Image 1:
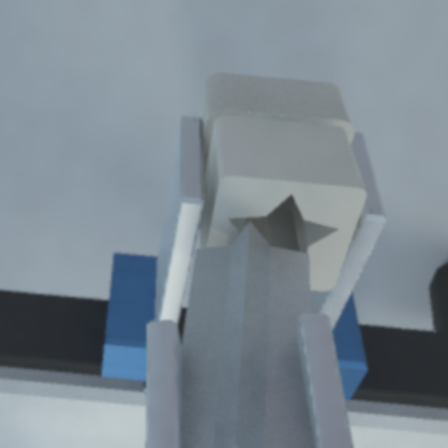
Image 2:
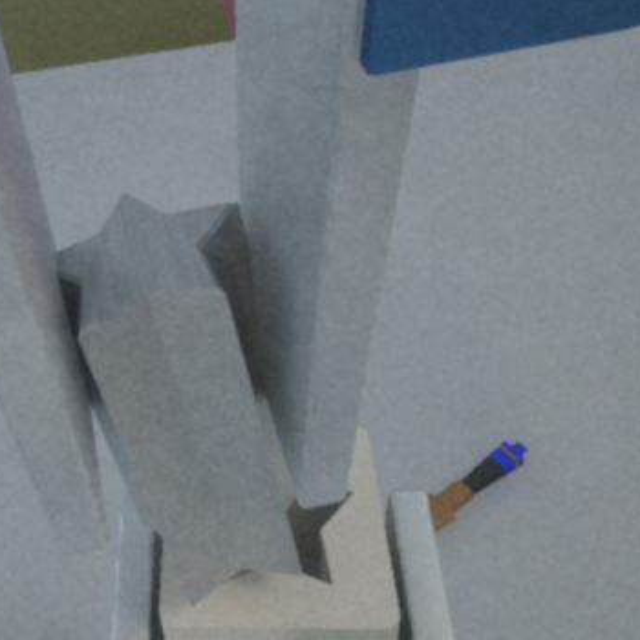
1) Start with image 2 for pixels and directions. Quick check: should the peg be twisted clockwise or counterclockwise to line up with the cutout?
clockwise
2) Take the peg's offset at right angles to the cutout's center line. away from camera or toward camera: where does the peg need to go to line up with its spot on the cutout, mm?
away from camera, 3.3 mm
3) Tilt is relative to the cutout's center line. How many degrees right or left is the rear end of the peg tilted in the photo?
8° left.
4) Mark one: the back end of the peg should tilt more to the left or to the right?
right
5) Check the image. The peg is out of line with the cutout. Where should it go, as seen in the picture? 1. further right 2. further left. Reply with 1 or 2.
1
